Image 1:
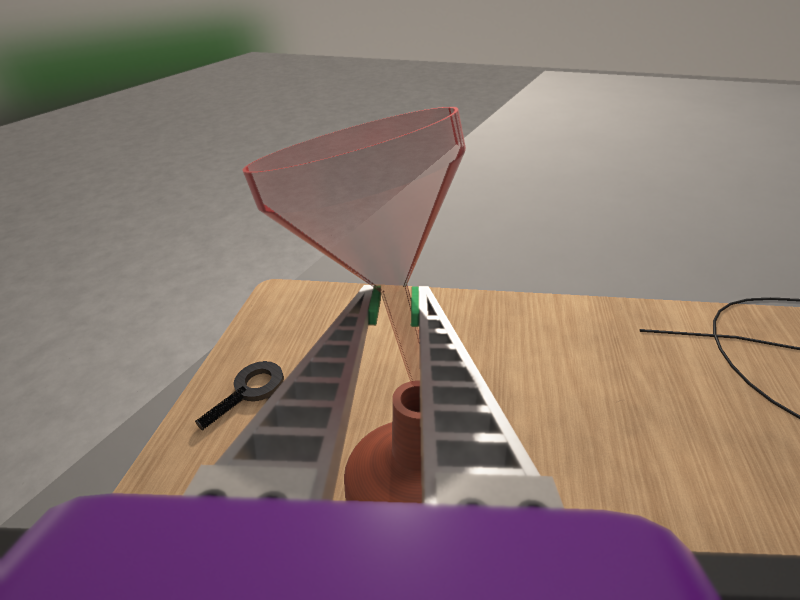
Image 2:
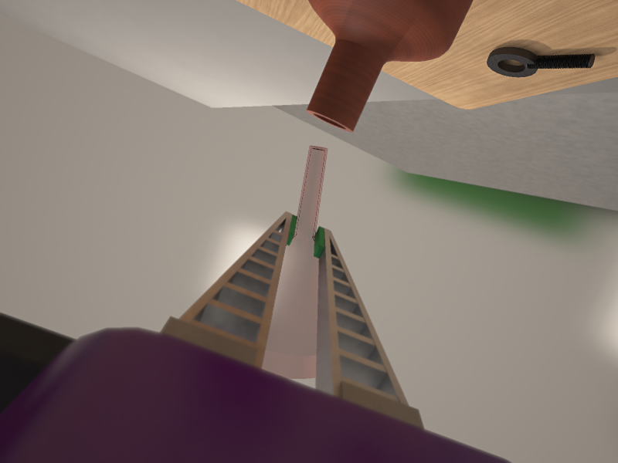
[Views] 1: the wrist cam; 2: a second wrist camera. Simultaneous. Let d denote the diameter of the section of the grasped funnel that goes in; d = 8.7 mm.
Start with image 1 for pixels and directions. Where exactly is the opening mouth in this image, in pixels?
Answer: (419, 398)
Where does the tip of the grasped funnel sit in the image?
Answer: (420, 380)
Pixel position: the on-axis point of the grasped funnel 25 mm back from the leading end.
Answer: (402, 316)
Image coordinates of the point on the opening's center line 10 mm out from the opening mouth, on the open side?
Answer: (420, 376)
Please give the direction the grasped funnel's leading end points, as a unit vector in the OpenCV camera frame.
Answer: [0.25, 0.87, 0.43]
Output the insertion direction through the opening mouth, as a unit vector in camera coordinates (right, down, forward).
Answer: [-0.02, 0.85, 0.52]
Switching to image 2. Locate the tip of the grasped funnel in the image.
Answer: (318, 147)
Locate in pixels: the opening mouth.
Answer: (329, 121)
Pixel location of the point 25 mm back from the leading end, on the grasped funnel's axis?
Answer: (308, 211)
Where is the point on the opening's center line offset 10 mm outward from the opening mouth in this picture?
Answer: (318, 146)
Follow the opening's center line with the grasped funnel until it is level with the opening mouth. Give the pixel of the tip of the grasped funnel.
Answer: (330, 121)
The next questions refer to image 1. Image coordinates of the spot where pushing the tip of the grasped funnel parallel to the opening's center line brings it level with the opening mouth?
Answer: (419, 402)
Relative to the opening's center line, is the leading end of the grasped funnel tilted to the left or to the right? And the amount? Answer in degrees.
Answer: 16 degrees right
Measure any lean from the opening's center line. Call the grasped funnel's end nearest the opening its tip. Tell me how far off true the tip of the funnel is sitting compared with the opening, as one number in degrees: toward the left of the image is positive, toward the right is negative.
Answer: -16°
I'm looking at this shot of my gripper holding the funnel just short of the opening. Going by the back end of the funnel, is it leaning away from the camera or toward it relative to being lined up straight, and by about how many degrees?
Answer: Away from the camera, 5°
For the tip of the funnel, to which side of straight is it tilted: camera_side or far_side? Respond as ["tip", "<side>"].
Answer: ["tip", "camera_side"]
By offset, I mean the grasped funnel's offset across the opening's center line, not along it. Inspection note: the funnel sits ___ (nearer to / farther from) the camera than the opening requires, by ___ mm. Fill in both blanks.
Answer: Nearer to, 2 mm
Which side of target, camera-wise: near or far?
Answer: Near.
